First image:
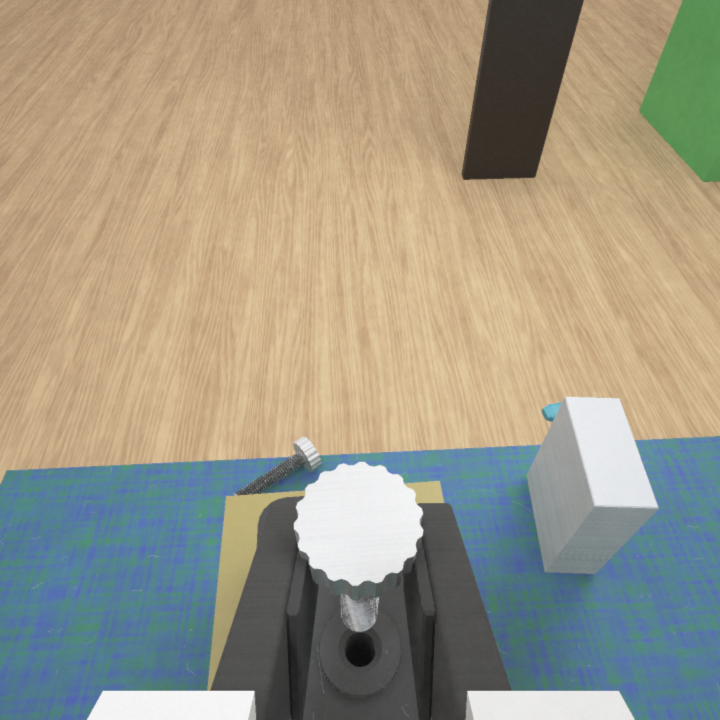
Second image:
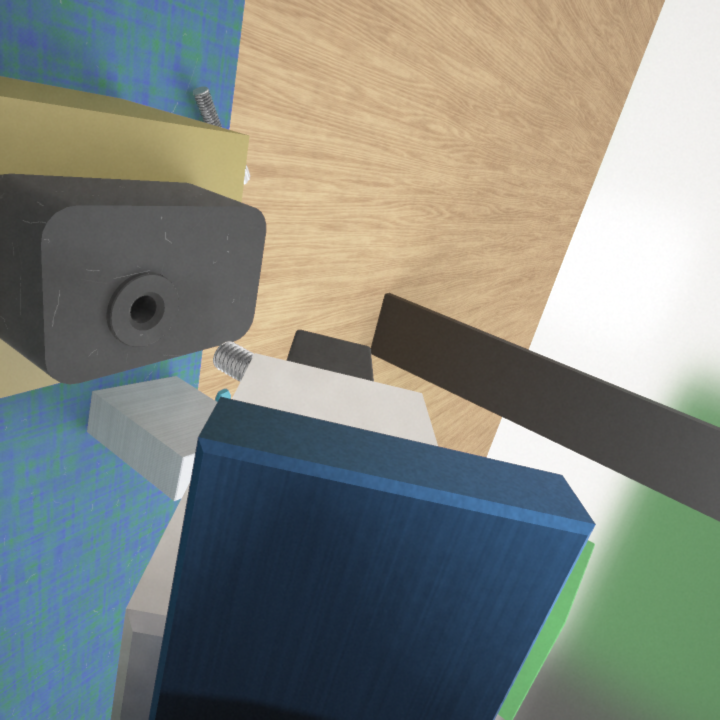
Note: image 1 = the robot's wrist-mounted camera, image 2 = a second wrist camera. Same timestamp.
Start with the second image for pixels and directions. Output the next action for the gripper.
It's lined up and straight, so slide it straight in.
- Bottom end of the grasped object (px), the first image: [359, 612]
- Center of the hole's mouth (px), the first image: [360, 647]
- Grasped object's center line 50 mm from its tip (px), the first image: [358, 538]
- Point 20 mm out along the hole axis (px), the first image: [360, 631]
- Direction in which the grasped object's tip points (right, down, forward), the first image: [0.00, 0.66, 0.76]
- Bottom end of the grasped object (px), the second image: [224, 354]
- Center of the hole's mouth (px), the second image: [147, 311]
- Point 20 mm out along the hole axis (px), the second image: [184, 332]
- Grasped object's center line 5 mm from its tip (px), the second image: [235, 361]
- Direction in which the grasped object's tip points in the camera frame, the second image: [-0.81, -0.40, 0.44]
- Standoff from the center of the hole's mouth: 39 mm
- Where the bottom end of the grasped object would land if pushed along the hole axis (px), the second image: [147, 311]
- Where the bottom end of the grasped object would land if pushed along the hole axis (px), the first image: [359, 647]
